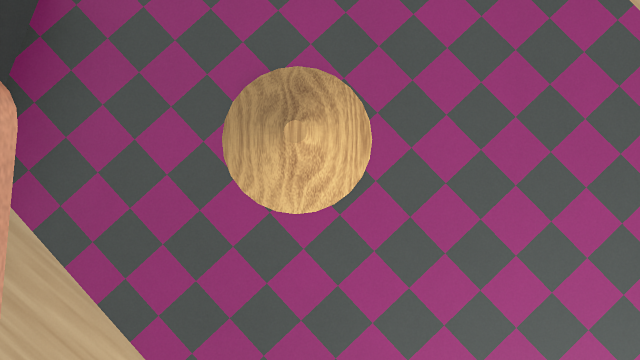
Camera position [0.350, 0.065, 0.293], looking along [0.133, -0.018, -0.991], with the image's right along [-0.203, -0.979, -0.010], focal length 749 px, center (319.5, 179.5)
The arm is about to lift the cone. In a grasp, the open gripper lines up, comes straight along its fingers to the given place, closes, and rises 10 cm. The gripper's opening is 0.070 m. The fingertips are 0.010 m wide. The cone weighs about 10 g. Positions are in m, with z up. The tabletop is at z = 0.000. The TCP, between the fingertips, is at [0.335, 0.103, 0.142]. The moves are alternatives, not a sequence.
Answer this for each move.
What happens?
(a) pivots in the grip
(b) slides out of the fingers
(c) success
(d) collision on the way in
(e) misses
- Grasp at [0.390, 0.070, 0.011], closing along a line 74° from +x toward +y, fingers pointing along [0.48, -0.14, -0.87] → e
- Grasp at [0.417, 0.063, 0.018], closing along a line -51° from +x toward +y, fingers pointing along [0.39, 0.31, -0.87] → e
